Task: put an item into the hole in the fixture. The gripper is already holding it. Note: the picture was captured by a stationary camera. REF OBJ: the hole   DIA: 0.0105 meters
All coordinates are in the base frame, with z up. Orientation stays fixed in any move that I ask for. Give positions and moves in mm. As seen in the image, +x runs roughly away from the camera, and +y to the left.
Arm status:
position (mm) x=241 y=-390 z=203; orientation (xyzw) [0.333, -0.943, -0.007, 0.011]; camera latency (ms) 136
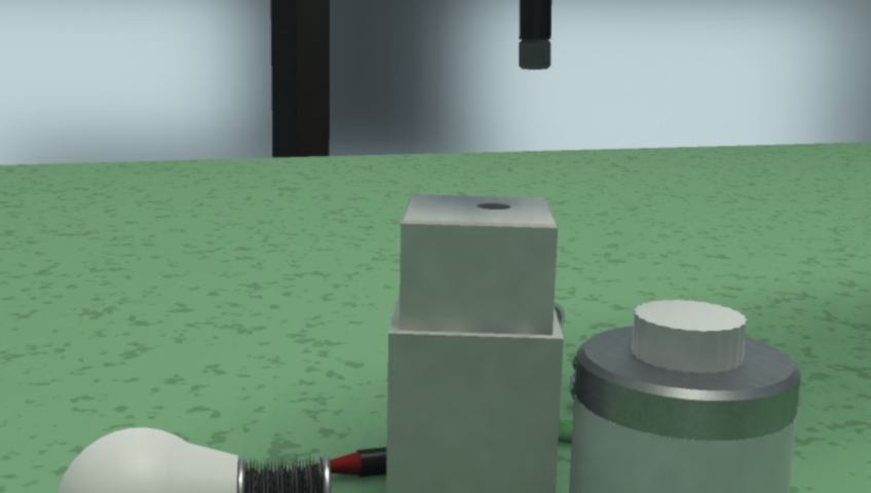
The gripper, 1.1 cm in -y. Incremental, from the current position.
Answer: x=0 y=-11 z=0
